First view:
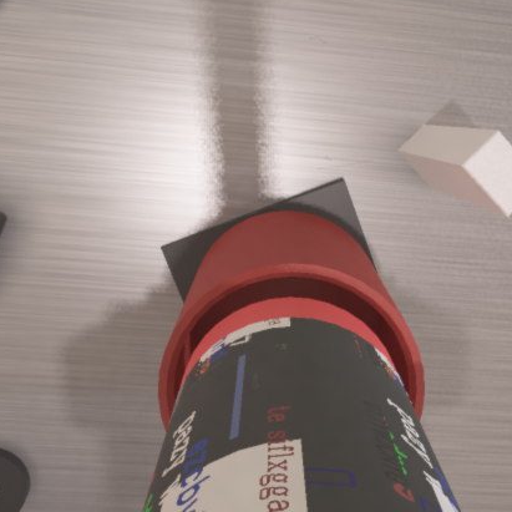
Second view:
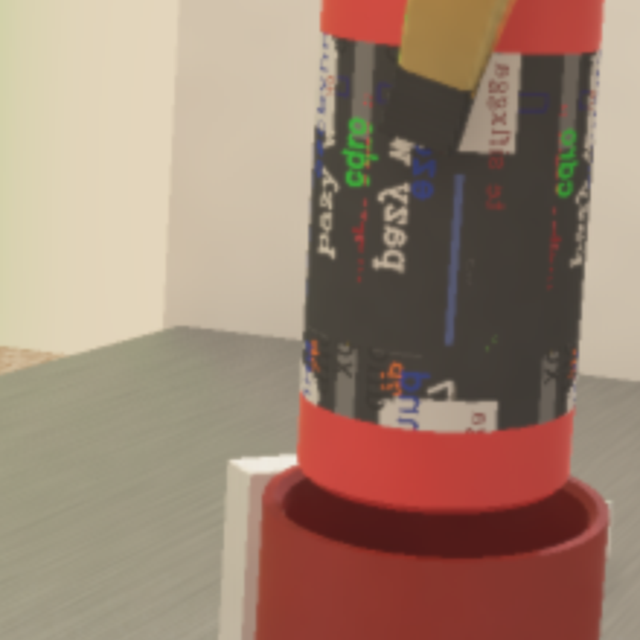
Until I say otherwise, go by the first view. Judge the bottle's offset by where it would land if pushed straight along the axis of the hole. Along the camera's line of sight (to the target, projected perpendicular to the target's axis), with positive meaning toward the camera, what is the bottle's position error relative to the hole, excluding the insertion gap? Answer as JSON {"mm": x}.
{"mm": 1.3}

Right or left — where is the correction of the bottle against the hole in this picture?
Right

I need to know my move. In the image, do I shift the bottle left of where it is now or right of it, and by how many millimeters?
Right of it, 0.6 mm
